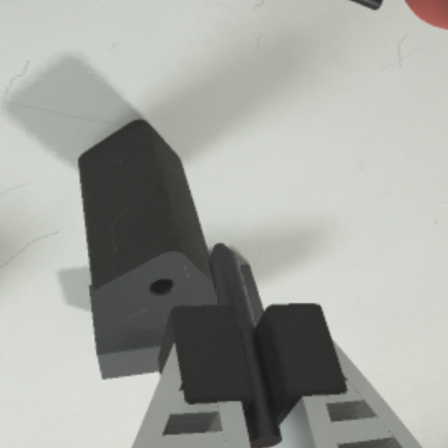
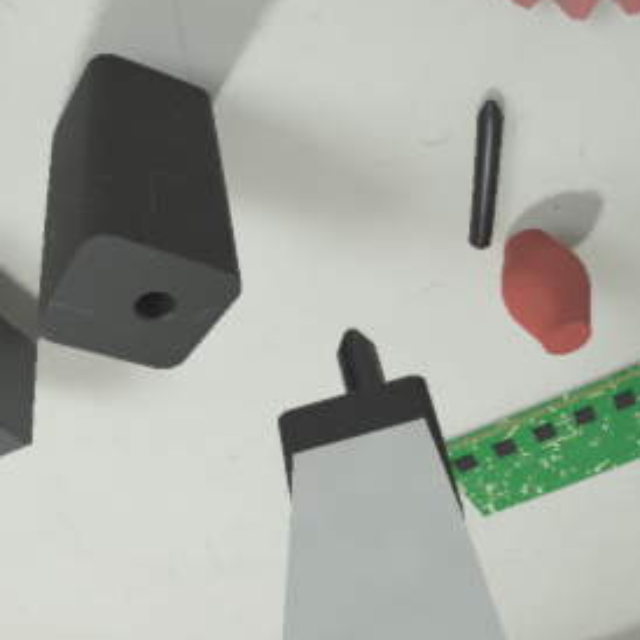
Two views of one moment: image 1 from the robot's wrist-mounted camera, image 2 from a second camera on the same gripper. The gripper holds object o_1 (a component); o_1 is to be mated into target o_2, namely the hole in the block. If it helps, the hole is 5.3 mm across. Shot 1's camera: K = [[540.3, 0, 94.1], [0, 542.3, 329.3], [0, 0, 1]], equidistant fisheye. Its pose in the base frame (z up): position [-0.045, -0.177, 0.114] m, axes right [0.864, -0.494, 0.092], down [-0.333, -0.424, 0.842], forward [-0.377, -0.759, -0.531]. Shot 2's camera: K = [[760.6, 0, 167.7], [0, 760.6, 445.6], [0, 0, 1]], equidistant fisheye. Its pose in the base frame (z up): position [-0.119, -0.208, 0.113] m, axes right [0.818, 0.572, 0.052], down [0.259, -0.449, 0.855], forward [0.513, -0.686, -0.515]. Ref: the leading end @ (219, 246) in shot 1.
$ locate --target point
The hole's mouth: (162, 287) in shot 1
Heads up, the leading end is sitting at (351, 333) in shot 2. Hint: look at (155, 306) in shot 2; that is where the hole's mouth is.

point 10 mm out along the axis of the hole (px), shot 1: (170, 326)
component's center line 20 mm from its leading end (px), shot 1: (243, 344)
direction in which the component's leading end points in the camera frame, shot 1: [-0.06, -0.83, 0.55]
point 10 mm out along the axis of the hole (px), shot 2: (159, 366)
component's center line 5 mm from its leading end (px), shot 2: (359, 364)
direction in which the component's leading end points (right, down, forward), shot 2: [-0.06, -0.83, 0.55]
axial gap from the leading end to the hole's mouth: 9.4 mm
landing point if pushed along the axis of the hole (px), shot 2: (337, 279)
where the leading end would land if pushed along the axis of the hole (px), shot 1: (207, 208)
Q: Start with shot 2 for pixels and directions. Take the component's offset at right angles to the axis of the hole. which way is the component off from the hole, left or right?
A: right
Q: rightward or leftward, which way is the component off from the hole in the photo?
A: rightward
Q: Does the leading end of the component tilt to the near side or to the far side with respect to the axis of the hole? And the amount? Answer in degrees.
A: 2° to the far side
